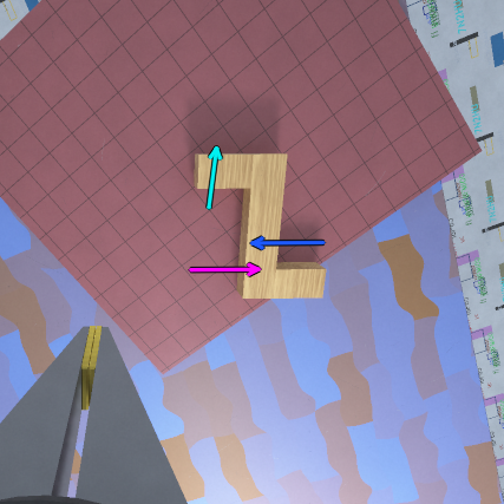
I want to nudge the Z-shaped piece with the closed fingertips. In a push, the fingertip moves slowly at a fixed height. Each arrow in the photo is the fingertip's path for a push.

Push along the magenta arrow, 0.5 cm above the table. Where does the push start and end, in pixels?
From (190, 269) to (258, 269)

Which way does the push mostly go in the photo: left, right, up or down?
right

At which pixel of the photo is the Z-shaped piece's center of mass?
(260, 227)

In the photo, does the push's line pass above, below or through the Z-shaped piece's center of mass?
Below it

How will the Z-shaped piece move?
It slides, and turns counterclockwise by about 15° (seen from above).
